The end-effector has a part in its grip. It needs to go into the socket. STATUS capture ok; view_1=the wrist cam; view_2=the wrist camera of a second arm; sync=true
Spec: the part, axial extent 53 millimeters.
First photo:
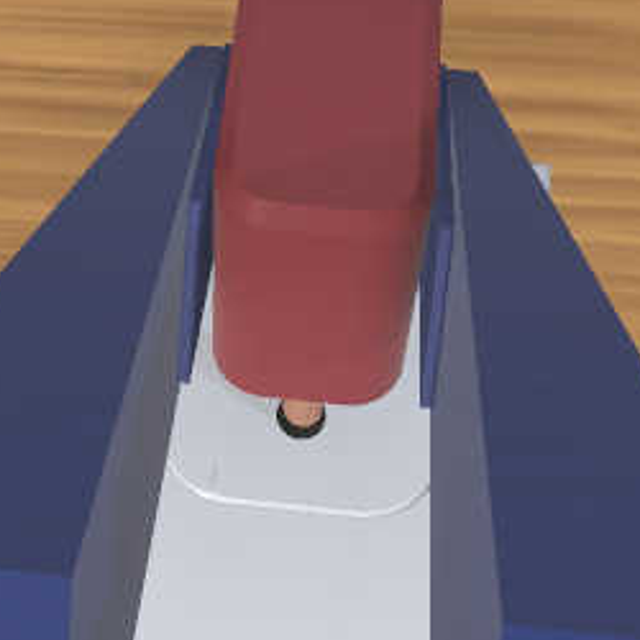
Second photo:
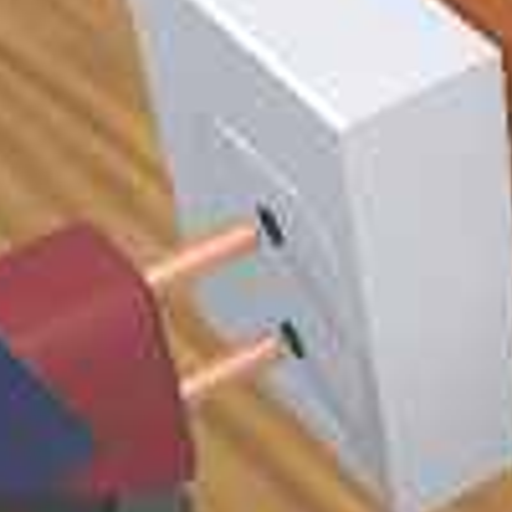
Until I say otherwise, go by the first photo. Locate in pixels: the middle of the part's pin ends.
[309, 330]

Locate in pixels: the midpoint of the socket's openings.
[308, 336]

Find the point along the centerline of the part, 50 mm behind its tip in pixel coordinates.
[333, 77]

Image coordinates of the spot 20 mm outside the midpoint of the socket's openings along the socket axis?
[316, 248]

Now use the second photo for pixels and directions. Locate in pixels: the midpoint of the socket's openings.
[281, 284]

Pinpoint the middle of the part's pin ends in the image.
[265, 289]

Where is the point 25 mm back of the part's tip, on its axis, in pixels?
[93, 375]

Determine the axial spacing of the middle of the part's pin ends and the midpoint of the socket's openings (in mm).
2.3 mm

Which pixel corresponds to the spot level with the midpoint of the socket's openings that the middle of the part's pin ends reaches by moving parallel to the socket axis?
[281, 281]

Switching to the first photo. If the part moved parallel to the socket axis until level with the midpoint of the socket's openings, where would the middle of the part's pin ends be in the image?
[308, 339]
